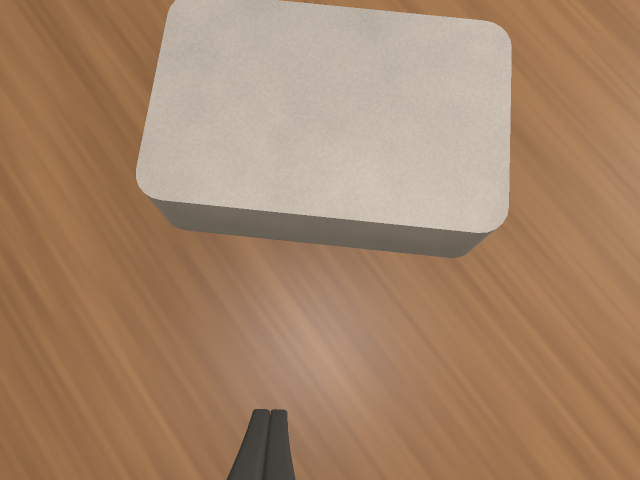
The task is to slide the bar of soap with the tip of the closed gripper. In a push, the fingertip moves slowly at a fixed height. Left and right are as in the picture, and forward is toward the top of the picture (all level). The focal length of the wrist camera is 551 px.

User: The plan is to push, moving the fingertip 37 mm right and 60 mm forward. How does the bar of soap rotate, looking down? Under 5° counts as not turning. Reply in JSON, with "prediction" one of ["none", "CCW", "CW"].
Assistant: {"prediction": "CCW"}

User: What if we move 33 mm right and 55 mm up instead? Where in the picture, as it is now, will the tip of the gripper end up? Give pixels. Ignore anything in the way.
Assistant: (470, 437)
